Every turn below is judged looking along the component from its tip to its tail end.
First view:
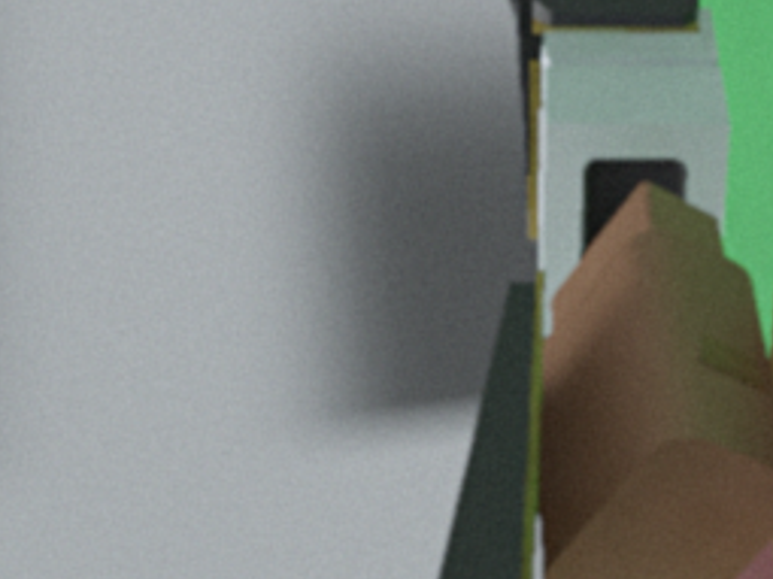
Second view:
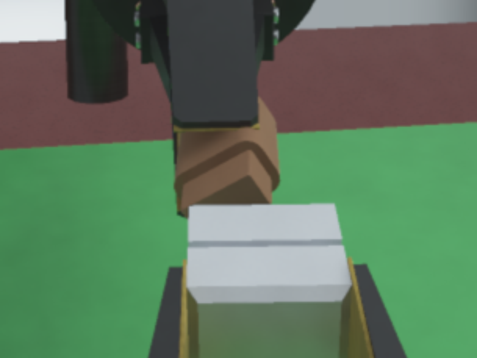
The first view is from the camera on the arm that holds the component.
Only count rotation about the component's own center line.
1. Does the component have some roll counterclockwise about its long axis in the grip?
Yes
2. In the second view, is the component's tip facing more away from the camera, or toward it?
Toward
